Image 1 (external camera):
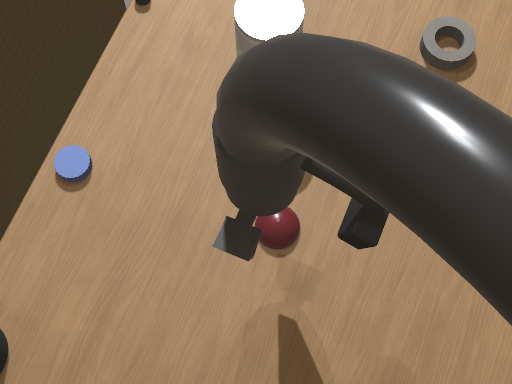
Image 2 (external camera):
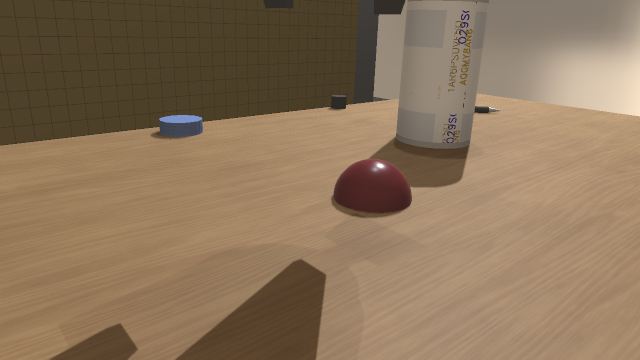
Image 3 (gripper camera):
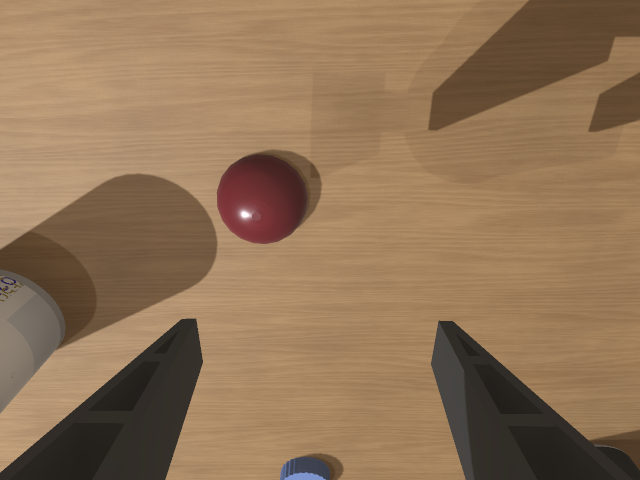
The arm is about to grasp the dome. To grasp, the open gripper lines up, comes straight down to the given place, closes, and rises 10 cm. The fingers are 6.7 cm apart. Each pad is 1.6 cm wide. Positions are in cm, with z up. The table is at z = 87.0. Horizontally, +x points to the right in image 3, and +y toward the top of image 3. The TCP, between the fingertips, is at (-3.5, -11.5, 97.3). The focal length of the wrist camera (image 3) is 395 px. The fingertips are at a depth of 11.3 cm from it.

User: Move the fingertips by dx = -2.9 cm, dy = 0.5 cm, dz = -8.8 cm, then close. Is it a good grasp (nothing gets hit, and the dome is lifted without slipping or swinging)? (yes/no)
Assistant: no

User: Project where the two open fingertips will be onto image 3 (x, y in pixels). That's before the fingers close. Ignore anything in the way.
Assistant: (188, 209) and (328, 210)

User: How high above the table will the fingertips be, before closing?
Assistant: 1.5 cm
